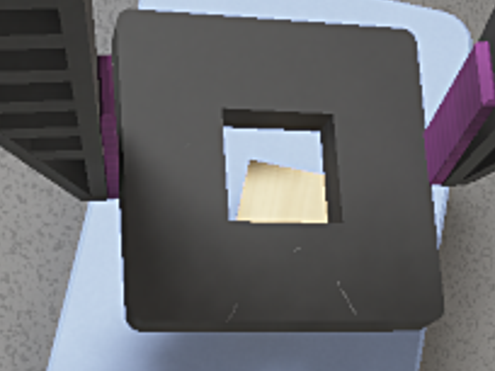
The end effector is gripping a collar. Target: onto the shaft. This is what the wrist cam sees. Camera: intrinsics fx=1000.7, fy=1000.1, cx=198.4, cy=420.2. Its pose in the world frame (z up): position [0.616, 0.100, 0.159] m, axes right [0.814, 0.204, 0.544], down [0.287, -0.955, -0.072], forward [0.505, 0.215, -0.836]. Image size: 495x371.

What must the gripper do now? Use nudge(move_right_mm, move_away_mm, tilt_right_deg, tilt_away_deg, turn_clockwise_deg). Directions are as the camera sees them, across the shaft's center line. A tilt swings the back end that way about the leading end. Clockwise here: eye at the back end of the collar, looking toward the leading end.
nudge(3.6, -1.6, -10, -1, 16)
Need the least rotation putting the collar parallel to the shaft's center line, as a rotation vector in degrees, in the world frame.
[0, -10, 0]
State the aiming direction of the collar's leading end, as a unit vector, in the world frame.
[0.36, 0.00, -0.93]
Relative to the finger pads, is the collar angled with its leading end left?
Yes
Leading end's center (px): (270, 182)
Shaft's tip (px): (287, 213)
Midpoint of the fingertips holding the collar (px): (273, 166)
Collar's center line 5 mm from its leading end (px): (281, 167)
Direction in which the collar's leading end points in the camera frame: [-0.22, 0.17, 0.96]
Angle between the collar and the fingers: 10°
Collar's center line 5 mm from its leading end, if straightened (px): (275, 166)
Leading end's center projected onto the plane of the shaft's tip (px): (266, 196)
